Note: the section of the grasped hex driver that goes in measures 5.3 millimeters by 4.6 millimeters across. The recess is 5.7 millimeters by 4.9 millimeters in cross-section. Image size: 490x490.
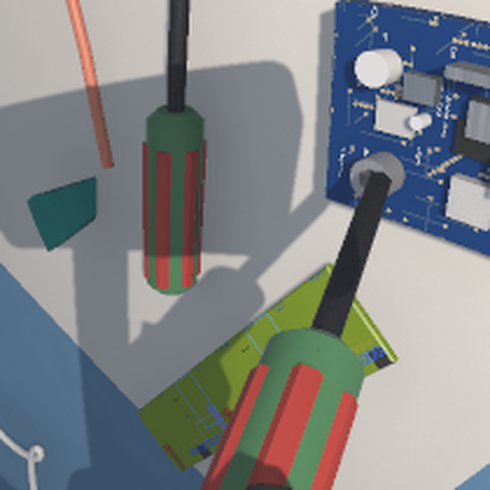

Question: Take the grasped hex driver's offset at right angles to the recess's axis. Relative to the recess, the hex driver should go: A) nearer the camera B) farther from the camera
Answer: B

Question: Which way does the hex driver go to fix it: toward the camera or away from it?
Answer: Away from the camera, 6 mm.

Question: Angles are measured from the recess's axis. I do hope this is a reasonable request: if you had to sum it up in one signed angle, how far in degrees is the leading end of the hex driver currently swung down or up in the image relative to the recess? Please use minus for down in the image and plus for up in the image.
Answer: +24.6°

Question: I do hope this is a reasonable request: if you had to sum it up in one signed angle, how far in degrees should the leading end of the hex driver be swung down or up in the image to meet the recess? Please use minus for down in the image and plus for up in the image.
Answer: -24.6°

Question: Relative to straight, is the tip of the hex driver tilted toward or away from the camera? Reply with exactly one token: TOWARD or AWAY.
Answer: AWAY

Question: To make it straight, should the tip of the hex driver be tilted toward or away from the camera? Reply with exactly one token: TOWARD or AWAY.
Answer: TOWARD

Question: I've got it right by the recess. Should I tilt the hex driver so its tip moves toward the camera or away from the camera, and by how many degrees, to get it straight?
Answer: Tip toward the camera, 3.3°
